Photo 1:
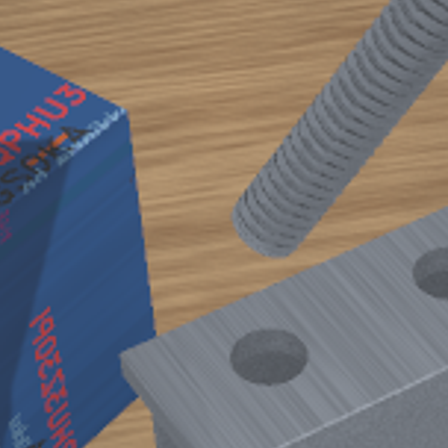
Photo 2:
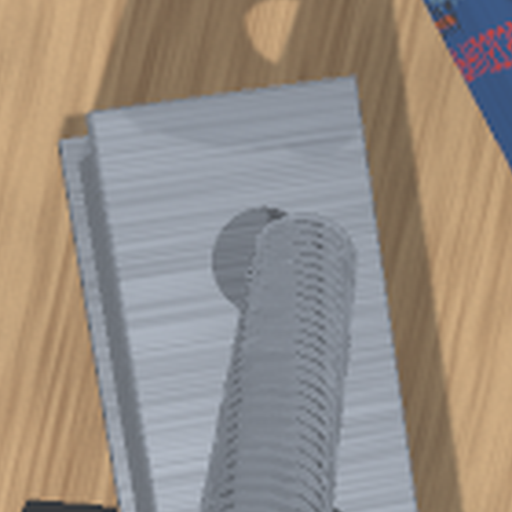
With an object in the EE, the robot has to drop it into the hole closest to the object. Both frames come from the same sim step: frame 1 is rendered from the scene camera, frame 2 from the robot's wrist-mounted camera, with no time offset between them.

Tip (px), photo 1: [263, 230]
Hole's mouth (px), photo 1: [269, 356]
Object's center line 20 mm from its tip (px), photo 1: [328, 146]
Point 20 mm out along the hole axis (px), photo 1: [263, 269]
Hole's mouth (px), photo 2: [264, 261]
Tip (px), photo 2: [304, 259]
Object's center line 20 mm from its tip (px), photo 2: [290, 350]
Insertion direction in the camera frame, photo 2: [-0.20, -0.14, 0.97]
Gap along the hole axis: 28.7 mm
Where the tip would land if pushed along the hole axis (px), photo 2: [261, 262]
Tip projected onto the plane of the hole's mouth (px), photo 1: [270, 358]
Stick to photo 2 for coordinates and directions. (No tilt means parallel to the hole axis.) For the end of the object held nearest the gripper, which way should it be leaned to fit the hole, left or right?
right
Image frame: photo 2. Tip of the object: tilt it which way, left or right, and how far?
13.6° to the left
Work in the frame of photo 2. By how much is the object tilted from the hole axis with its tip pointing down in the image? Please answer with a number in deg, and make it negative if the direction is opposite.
-28.1
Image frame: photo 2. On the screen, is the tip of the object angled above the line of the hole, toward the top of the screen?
Yes
